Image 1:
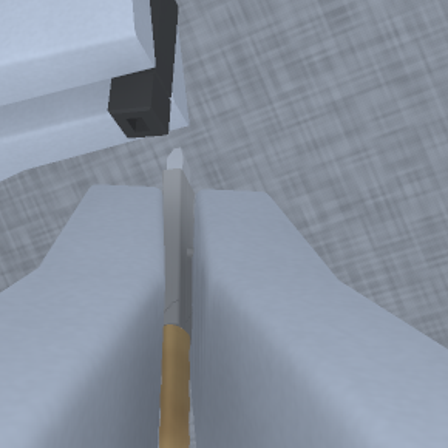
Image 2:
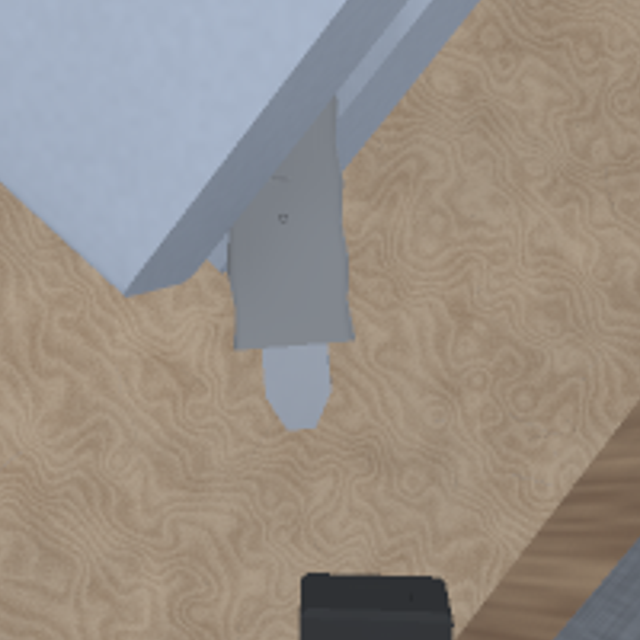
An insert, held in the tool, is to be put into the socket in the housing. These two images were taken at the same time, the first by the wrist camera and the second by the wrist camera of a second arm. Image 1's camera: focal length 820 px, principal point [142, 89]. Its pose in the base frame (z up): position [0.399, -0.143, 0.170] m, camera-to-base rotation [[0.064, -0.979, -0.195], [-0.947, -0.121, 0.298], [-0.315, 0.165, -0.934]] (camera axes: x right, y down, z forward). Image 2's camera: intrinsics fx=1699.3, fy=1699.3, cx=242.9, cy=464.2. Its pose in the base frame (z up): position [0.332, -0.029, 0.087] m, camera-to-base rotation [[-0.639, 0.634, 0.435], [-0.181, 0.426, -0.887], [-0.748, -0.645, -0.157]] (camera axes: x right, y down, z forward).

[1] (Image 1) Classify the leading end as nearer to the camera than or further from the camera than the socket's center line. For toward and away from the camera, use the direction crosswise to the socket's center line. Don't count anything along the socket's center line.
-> nearer

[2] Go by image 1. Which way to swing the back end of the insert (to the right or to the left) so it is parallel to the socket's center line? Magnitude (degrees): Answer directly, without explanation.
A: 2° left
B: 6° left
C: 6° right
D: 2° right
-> A

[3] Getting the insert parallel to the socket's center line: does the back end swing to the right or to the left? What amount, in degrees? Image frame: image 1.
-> 2° left

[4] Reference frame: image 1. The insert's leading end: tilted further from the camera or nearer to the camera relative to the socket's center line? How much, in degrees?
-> 7° further

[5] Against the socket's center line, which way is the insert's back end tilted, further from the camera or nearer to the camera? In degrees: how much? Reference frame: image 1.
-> 7° nearer

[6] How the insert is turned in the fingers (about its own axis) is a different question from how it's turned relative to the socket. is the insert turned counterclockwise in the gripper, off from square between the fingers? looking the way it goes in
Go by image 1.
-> yes

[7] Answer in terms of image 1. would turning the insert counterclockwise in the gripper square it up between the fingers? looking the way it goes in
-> no
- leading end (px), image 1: [179, 151]
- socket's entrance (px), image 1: [138, 124]
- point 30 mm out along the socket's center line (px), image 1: [116, 339]
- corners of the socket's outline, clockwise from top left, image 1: [125, 118], [141, 117], [150, 130], [135, 132]
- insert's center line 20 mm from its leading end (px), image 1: [176, 296]
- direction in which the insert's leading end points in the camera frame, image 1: [0.04, -0.78, 0.62]
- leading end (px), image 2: [301, 428]
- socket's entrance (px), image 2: [375, 592]
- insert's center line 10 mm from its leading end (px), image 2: [287, 252]
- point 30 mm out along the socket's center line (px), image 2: [398, 15]
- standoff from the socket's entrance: 7.0 mm
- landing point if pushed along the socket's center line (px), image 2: [298, 544]
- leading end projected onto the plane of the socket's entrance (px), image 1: [182, 104]

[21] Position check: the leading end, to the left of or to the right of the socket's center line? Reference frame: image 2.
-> left

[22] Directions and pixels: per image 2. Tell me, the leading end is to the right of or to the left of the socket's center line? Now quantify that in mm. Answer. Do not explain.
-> 4.4 mm left

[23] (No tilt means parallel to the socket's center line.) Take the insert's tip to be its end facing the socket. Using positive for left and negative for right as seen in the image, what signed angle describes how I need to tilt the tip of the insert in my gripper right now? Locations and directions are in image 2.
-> 6°

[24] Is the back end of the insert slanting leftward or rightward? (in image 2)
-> It slants leftward.
